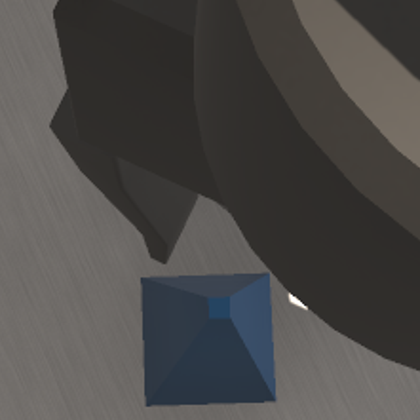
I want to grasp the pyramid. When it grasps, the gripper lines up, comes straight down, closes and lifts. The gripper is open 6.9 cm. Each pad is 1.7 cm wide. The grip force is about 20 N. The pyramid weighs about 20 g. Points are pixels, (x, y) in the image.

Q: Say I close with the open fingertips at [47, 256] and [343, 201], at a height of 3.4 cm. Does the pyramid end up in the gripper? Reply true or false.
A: false
